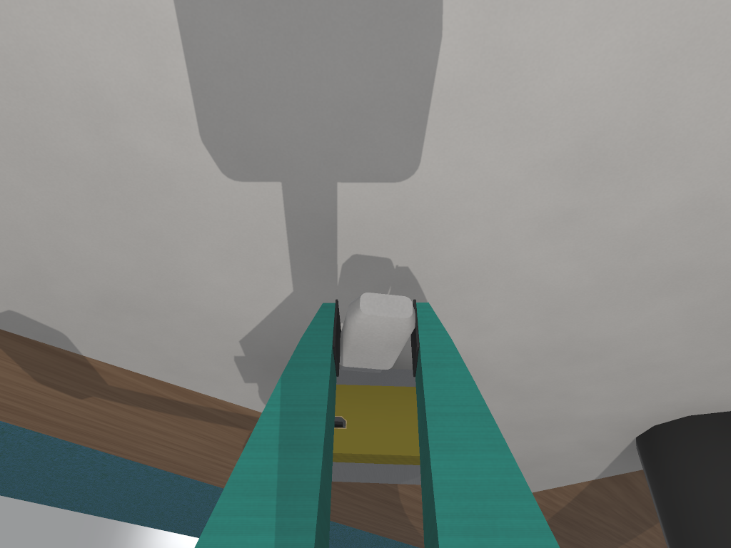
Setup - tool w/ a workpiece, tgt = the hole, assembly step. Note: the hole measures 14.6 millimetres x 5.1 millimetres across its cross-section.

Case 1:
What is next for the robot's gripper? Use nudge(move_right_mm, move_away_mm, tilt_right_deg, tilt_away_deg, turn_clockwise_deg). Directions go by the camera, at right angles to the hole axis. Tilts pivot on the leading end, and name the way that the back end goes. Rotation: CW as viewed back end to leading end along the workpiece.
nudge(-15.2, 5.1, -10, 8, 2)
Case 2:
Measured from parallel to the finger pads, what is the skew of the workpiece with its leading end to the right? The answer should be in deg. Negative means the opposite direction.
-11
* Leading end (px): (360, 365)
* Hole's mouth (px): (330, 422)
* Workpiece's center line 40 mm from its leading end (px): (383, 313)
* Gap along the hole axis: 0.0590 m
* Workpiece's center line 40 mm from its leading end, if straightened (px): (357, 299)
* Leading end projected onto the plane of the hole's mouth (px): (364, 427)
